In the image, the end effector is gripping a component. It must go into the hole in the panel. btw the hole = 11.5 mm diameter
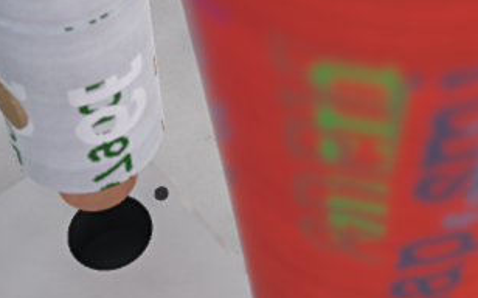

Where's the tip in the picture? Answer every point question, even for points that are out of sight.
(97, 178)
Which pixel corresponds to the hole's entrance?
(110, 231)
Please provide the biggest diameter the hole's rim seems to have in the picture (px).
88 px
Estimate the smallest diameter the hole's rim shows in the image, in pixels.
74 px
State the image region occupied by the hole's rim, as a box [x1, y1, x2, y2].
[67, 193, 152, 270]
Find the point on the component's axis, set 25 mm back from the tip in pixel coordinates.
(73, 49)
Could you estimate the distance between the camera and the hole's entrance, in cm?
18.5 cm
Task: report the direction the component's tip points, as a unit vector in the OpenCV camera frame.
[-0.02, 0.76, 0.65]
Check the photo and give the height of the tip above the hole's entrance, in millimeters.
11.9 mm
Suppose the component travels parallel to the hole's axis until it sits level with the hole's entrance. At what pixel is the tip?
(108, 224)
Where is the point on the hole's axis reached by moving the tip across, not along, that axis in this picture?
(98, 185)
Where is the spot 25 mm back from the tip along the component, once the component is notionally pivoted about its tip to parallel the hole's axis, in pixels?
(70, 65)
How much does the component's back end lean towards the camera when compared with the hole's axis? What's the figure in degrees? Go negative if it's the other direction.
-5.2
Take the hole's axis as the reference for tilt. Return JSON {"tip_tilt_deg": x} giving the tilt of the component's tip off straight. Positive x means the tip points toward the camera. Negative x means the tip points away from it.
{"tip_tilt_deg": 5.2}
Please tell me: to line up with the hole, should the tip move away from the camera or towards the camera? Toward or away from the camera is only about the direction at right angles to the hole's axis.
towards
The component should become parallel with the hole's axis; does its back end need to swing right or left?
left
